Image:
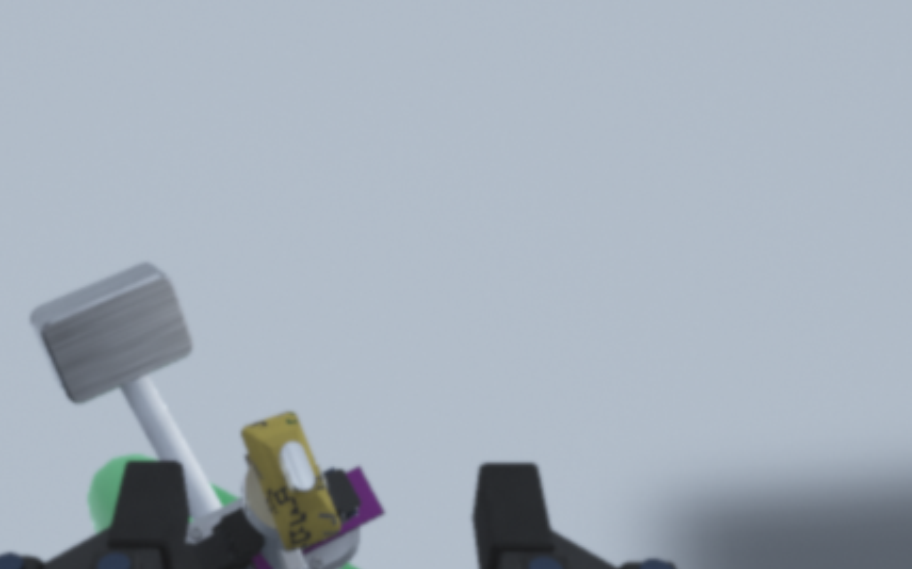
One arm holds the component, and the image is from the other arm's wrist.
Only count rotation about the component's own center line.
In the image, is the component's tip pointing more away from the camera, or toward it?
Toward
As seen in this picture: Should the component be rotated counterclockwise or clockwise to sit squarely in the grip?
Counterclockwise
